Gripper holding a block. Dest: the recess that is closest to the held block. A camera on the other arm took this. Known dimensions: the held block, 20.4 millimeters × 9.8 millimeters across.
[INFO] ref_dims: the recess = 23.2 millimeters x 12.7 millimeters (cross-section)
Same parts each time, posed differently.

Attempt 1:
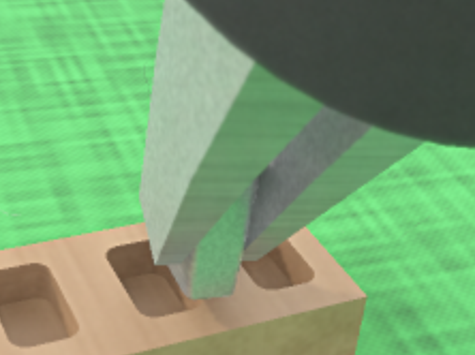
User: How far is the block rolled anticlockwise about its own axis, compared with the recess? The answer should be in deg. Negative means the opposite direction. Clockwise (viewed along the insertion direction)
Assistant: -3
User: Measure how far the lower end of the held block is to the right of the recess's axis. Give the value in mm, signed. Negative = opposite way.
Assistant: 7

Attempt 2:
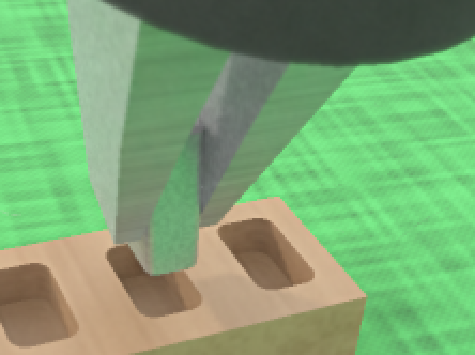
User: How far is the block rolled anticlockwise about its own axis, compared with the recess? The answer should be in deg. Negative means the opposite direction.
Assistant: 0
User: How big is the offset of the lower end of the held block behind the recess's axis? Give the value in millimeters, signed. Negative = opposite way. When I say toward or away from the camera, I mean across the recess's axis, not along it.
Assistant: 0
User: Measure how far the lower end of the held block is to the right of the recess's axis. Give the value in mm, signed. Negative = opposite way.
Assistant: 0

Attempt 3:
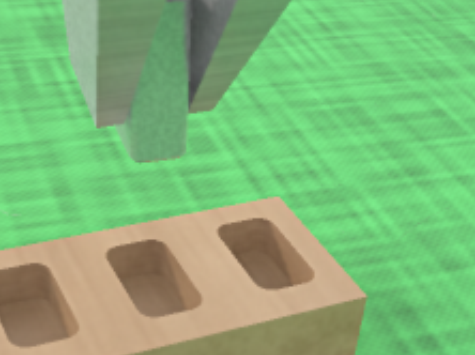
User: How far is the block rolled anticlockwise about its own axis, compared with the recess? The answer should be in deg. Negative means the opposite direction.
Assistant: -6
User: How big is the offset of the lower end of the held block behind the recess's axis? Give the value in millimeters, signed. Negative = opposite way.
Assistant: 5
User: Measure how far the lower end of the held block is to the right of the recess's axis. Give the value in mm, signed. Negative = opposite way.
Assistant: -2

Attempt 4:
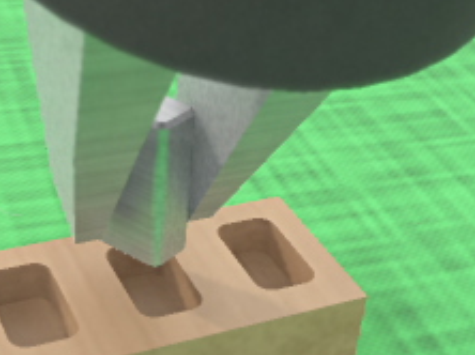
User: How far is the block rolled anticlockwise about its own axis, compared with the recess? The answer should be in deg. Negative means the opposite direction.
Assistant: 30
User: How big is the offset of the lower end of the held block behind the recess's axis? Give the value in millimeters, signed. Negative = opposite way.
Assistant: 2
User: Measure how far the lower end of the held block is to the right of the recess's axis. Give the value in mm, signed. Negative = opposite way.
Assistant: -5
